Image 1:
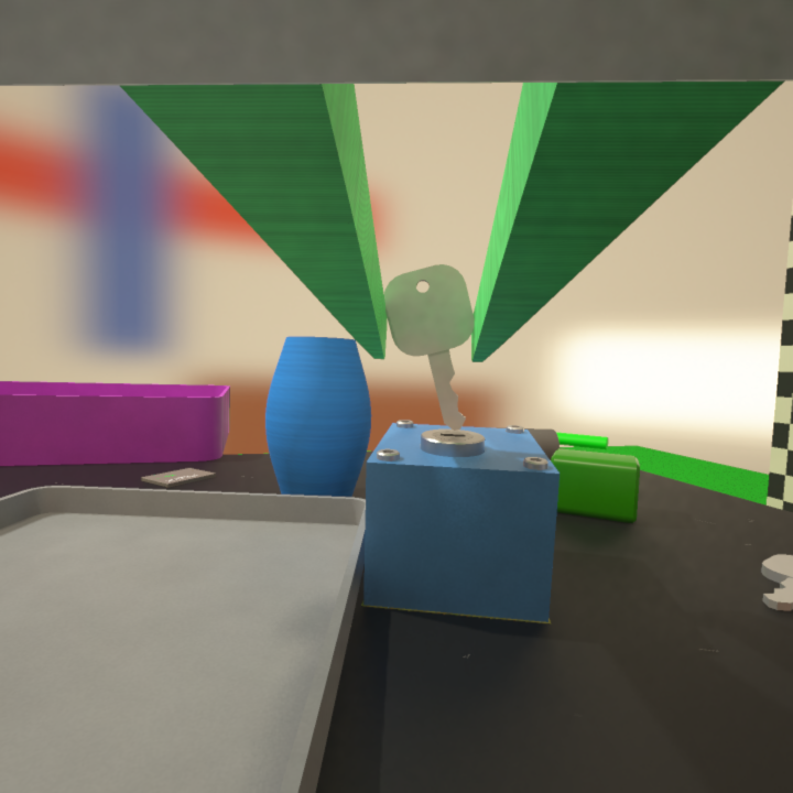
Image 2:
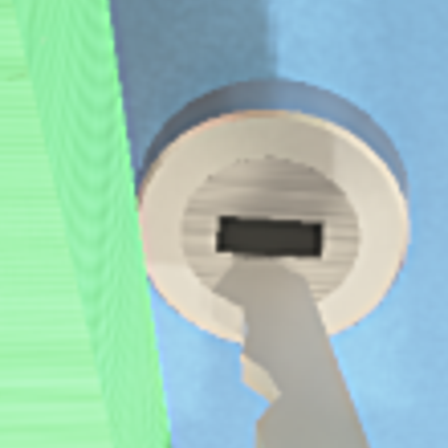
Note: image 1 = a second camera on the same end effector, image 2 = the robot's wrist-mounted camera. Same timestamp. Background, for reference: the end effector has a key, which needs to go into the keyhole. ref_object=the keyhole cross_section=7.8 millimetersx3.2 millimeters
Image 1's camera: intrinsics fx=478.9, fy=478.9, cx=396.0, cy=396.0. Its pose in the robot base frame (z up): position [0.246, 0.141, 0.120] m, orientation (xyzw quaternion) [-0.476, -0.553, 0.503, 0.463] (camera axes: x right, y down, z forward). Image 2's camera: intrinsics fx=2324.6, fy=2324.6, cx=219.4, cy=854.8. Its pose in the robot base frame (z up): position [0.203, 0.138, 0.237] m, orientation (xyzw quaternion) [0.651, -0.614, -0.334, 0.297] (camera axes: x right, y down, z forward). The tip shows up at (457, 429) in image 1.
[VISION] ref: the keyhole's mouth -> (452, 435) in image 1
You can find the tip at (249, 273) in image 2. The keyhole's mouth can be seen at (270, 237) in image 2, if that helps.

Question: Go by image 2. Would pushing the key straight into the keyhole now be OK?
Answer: Not yet. Tilt the key's rear end 16° to the left, pivoting on its tip. Twist it 3° clockwise, as seen from its rear end. Shift the key 1.3 mm to the right and 2.2 mm toward the viewer. Then slide it straight in.
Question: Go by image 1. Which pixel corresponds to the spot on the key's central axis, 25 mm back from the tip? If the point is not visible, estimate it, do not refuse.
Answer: (438, 353)
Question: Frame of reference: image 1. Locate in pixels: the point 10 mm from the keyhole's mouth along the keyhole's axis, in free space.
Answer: (454, 404)
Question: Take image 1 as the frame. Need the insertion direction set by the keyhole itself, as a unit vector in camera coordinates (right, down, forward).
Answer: [-0.03, 0.99, 0.14]
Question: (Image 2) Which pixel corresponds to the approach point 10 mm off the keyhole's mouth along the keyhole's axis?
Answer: (262, 318)
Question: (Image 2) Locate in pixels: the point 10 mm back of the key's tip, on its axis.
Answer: (279, 358)
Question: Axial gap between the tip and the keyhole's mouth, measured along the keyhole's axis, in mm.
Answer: 1.6 mm
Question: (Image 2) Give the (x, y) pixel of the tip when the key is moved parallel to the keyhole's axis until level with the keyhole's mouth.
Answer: (250, 260)
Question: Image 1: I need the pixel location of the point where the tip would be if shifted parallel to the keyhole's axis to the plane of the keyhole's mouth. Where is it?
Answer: (456, 434)
